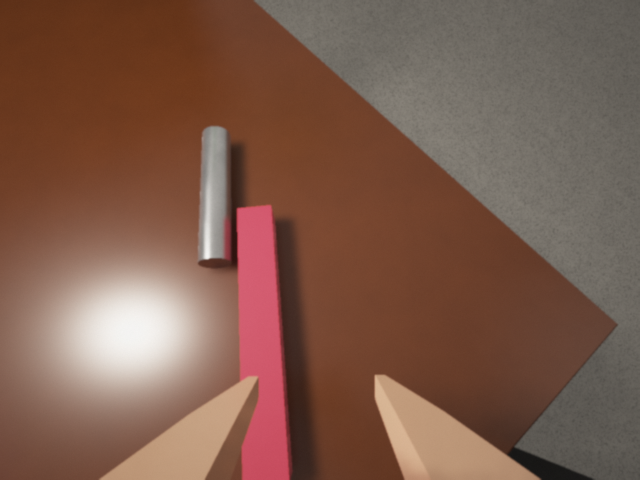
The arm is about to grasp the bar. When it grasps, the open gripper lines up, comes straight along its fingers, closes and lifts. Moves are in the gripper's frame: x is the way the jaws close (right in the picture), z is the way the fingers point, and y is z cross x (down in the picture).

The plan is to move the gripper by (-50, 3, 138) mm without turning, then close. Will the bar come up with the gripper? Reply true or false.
true
